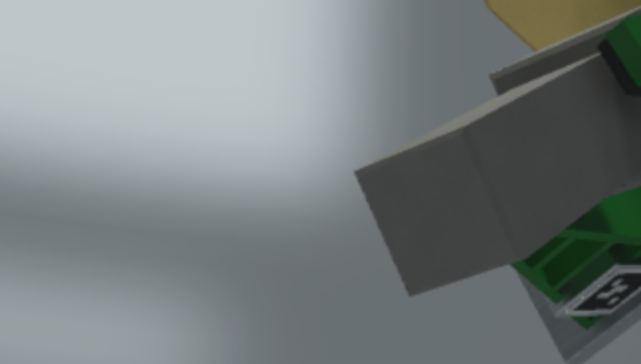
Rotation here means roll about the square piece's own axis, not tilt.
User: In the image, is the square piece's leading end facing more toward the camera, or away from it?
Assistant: toward

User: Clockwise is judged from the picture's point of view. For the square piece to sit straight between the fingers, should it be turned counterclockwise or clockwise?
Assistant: counterclockwise

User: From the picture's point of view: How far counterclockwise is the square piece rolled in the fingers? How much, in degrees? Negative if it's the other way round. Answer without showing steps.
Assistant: -19

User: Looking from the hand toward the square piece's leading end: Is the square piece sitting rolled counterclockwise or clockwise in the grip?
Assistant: counterclockwise
